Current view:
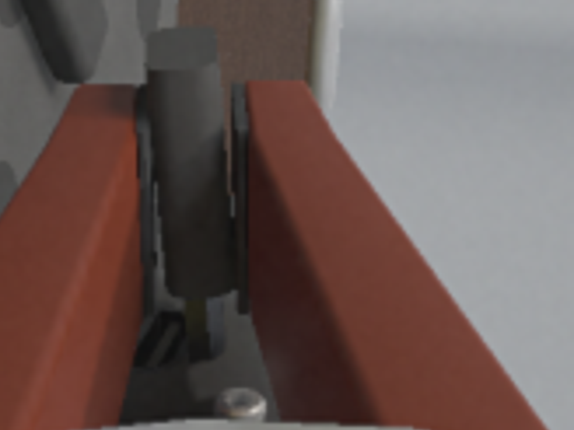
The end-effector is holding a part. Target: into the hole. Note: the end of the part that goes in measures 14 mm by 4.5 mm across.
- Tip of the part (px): x=207, y=335
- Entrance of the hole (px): x=163, y=339
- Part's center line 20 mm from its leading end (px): x=193, y=185
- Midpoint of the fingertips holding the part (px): x=192, y=172
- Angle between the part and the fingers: 90.6 degrees
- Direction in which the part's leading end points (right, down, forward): [0.08, 0.92, 0.38]
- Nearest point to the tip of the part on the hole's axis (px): x=162, y=330
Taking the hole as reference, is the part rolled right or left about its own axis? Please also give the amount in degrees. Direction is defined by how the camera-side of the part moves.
15.8 degrees right
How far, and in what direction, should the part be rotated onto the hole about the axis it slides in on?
15.8 degrees clockwise
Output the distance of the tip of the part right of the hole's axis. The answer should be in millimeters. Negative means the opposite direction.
5.4
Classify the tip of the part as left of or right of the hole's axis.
Right
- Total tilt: 3.5 degrees
